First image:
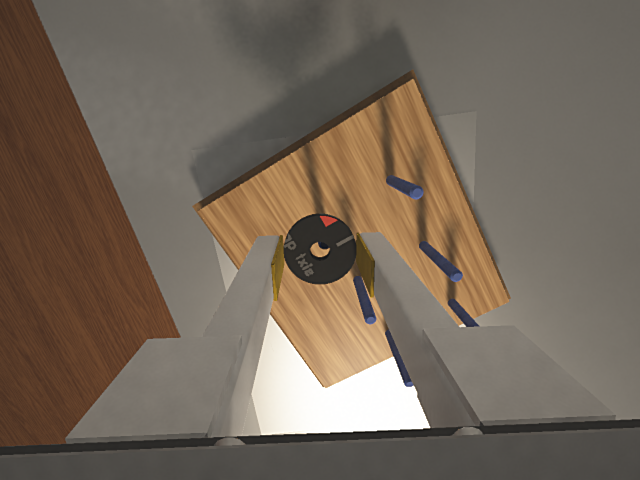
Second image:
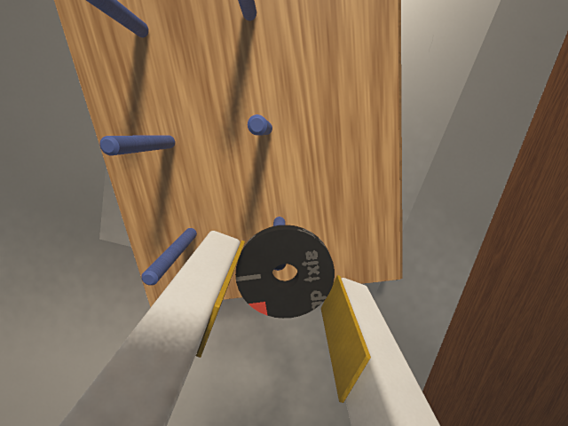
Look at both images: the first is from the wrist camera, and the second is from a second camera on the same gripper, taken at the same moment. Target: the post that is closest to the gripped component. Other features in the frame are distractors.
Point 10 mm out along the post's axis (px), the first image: (325, 249)
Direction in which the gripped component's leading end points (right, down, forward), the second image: [-0.02, -0.28, 0.96]
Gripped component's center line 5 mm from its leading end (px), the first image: (320, 250)
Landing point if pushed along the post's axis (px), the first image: (319, 245)
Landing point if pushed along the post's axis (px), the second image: (284, 264)
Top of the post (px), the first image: (324, 244)
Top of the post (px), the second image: (277, 264)
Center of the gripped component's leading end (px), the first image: (319, 247)
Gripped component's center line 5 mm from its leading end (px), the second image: (285, 275)
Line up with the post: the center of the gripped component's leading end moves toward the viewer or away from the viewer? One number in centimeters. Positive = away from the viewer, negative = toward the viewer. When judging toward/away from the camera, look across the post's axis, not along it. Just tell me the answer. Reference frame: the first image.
-0.06
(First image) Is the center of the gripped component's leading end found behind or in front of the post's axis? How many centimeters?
Behind, 0.06 cm
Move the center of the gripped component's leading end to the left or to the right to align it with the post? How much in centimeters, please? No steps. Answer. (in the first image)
Right, 0.29 cm
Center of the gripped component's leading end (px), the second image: (284, 269)
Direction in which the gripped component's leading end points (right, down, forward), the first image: [0.00, -0.32, 0.95]
